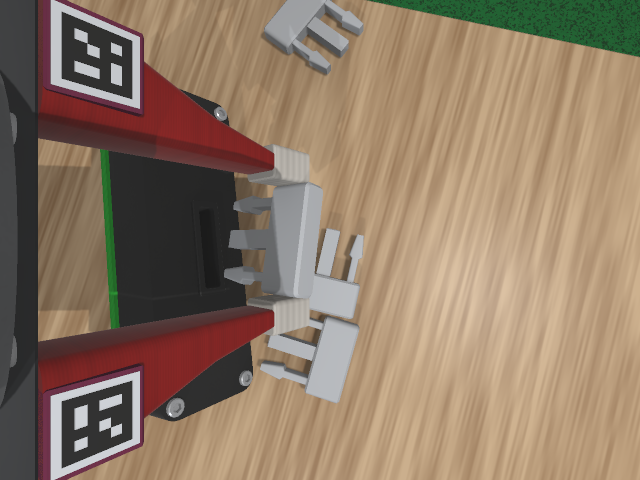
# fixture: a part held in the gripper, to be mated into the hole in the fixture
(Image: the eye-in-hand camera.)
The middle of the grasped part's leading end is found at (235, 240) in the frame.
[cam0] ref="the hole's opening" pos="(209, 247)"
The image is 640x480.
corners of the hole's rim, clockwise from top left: (198, 206), (213, 207), (220, 287), (205, 289)
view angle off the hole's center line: 36°
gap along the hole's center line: 17.6 mm
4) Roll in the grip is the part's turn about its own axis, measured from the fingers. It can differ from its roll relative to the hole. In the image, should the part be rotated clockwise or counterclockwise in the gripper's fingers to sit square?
counterclockwise
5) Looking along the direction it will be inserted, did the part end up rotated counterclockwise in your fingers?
No
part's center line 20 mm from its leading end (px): (266, 240)
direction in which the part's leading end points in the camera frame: [-0.76, 0.00, 0.65]
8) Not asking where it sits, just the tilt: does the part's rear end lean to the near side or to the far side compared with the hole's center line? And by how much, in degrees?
5° to the near side
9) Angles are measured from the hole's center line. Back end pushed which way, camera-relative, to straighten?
Away from the camera.
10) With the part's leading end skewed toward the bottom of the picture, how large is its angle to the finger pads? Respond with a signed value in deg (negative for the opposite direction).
0
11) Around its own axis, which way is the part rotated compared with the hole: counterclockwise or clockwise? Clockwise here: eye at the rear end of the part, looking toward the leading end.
clockwise
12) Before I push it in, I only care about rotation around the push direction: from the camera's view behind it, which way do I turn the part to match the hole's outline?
Counterclockwise
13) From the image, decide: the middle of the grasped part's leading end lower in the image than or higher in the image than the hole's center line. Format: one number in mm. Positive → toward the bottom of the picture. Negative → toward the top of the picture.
-0.6
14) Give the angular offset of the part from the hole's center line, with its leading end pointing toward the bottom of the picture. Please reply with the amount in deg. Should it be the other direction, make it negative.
-8
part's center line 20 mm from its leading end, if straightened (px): (269, 232)
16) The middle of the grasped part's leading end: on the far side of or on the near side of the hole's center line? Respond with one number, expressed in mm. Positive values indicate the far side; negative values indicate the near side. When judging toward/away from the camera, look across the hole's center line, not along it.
0.1
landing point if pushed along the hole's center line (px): (209, 245)
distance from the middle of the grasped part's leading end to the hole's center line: 0.6 mm
